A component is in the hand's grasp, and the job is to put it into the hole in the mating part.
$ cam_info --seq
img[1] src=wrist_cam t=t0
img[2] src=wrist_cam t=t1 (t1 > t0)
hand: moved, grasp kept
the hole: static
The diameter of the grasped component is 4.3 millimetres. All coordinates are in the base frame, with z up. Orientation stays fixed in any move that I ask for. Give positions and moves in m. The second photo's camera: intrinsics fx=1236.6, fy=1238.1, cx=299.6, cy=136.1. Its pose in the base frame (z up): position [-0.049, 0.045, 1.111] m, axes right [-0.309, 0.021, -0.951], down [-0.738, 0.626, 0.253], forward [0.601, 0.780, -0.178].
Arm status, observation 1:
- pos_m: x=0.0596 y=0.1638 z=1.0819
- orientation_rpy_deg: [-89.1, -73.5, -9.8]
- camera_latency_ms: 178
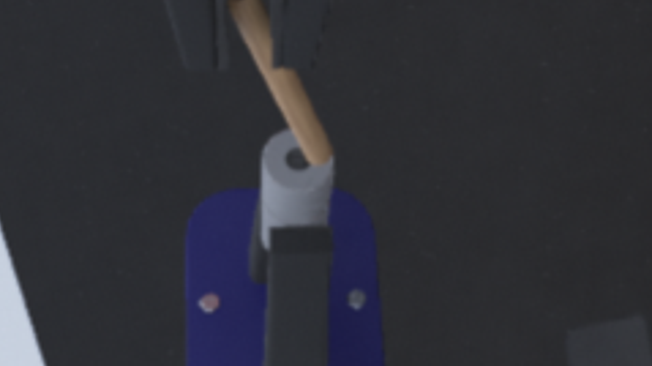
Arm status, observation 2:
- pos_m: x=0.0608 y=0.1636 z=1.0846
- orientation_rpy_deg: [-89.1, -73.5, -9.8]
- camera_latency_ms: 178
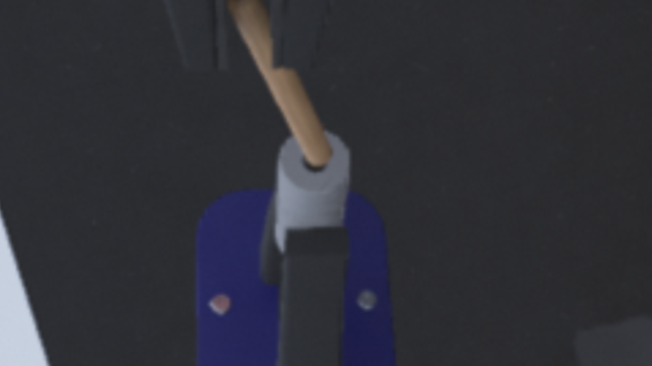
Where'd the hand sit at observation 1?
x=0.0596 y=0.1638 z=1.0819
